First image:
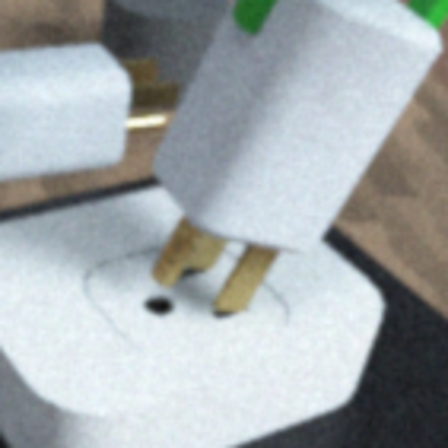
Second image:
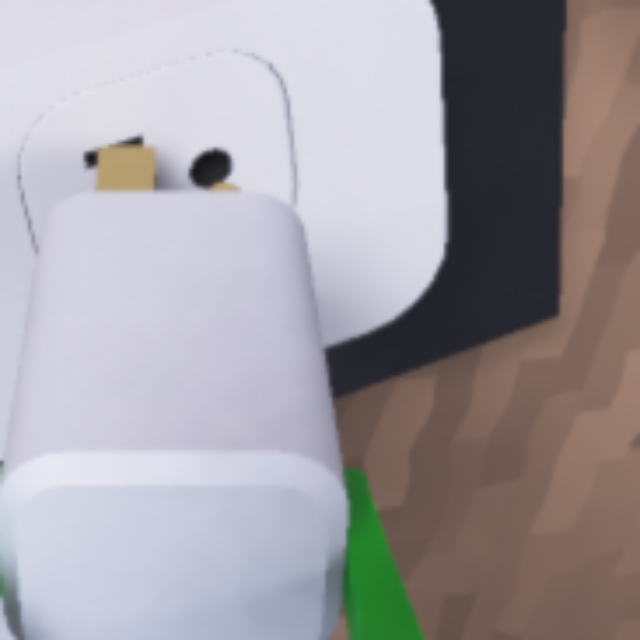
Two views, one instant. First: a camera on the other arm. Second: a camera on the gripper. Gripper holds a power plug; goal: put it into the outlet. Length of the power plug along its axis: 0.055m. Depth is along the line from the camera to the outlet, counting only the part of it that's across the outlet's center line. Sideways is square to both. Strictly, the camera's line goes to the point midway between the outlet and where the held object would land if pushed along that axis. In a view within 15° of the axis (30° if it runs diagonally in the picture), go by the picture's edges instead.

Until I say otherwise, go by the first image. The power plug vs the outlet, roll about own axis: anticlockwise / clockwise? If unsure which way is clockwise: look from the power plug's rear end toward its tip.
Clockwise
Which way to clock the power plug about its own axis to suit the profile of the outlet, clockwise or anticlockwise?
Anticlockwise
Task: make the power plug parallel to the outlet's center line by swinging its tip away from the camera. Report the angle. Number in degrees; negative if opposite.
10
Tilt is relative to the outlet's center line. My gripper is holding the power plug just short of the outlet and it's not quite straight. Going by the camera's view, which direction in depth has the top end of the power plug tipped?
Away from the camera
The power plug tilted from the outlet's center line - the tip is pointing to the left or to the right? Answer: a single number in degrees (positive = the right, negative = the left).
-17
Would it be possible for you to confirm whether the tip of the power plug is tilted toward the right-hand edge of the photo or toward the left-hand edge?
It is tilted toward the left-hand edge.
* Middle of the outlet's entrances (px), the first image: (186, 298)
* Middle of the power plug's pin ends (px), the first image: (188, 285)
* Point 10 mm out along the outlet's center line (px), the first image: (195, 251)
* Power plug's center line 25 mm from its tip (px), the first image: (257, 163)
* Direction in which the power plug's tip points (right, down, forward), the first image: [-0.40, 0.74, 0.54]
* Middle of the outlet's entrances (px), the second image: (164, 183)
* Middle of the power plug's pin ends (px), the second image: (172, 197)
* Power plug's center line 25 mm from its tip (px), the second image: (172, 336)
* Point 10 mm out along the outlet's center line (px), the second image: (193, 231)
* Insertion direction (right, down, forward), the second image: [-0.33, -0.45, 0.83]
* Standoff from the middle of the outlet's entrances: 2.8 mm
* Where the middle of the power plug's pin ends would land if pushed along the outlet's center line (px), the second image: (165, 184)
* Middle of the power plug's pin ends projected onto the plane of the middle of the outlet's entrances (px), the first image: (185, 297)
